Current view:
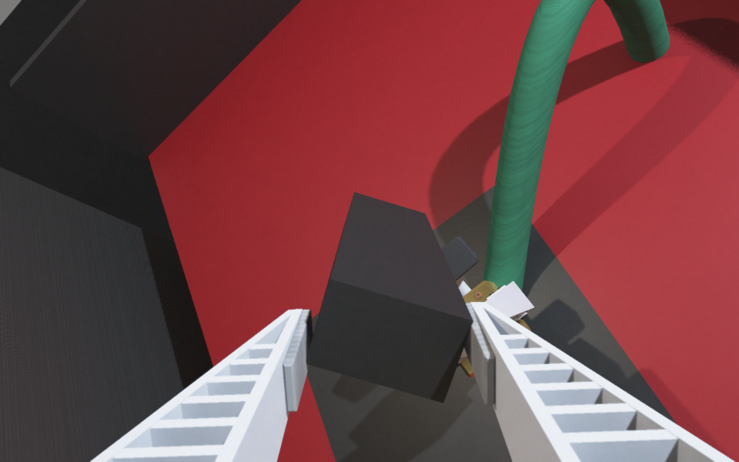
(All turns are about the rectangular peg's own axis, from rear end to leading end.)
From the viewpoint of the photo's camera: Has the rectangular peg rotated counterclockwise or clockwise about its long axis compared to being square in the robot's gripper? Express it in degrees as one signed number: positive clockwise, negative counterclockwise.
20
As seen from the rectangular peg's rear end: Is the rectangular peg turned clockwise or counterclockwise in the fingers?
clockwise
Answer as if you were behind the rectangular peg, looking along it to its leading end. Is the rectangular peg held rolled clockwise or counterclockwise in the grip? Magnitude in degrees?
clockwise, 20°
